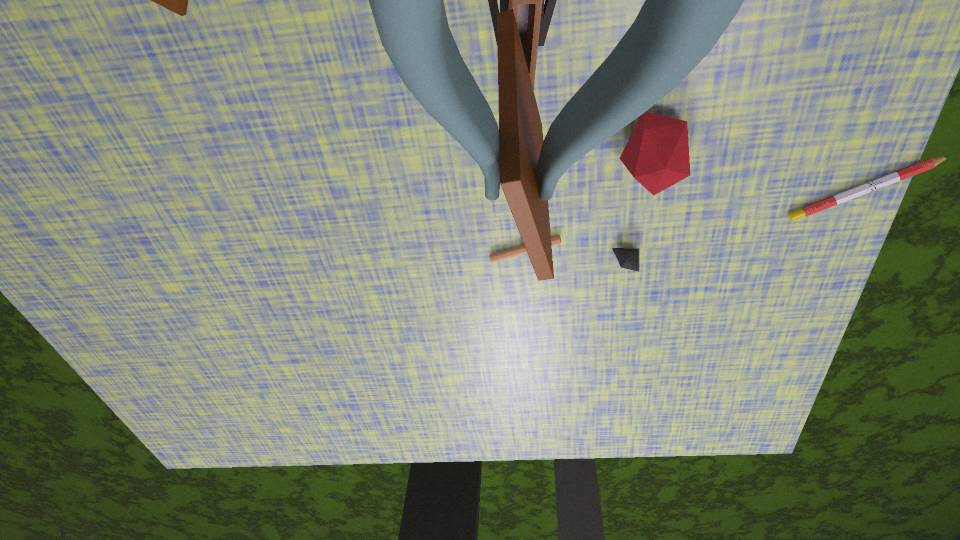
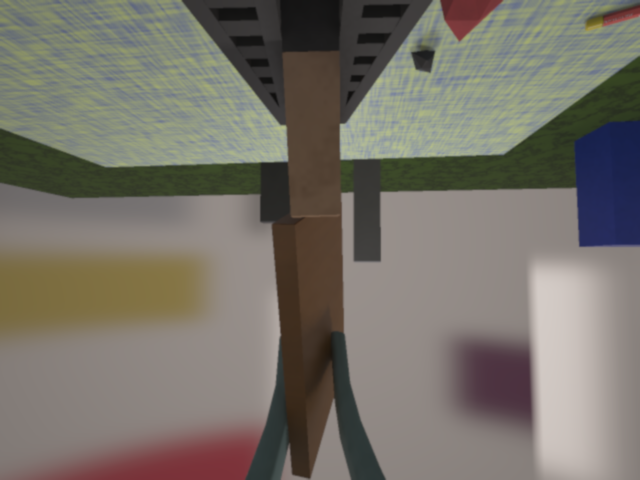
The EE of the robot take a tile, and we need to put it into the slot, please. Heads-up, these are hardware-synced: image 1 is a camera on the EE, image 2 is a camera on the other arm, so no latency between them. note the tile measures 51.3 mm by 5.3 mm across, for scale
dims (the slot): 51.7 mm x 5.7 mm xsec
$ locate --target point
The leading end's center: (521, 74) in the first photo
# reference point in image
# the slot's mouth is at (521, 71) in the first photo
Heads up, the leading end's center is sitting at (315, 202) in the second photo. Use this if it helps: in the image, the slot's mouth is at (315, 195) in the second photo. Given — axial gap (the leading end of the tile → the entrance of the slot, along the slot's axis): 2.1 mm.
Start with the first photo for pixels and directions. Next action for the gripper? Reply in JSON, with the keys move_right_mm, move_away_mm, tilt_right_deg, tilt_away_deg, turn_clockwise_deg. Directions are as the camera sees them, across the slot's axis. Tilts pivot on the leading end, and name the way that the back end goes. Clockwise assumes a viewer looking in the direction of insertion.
{"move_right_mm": 0.0, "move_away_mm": 0.0, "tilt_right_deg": -1, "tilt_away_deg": 0, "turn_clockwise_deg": 16}
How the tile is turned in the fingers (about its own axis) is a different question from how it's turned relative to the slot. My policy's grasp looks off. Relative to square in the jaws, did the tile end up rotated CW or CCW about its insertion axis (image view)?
CCW
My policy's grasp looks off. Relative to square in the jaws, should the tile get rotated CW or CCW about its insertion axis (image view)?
CW
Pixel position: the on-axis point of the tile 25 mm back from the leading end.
(524, 124)
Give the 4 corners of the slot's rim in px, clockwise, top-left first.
(517, 3), (535, 3), (525, 124), (511, 124)
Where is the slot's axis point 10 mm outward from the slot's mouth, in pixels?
(522, 90)
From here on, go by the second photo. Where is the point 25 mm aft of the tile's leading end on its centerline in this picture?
(318, 283)
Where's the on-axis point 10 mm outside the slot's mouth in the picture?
(316, 229)
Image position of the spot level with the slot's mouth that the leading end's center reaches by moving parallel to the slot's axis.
(315, 195)
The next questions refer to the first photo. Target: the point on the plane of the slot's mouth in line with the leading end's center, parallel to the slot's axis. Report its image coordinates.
(521, 71)
